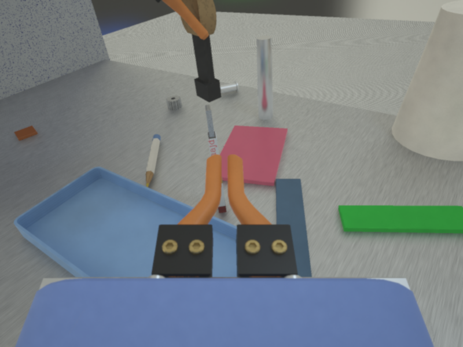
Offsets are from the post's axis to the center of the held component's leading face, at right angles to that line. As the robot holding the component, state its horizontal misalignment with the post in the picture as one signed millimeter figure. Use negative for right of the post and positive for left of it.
-2 mm
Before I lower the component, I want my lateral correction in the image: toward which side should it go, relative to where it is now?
The left.
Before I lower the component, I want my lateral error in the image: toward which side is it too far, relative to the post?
The right.
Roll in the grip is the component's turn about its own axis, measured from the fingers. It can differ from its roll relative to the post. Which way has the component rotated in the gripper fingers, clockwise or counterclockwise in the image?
Counterclockwise
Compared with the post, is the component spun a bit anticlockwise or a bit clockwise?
anticlockwise
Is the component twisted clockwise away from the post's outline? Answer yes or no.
No
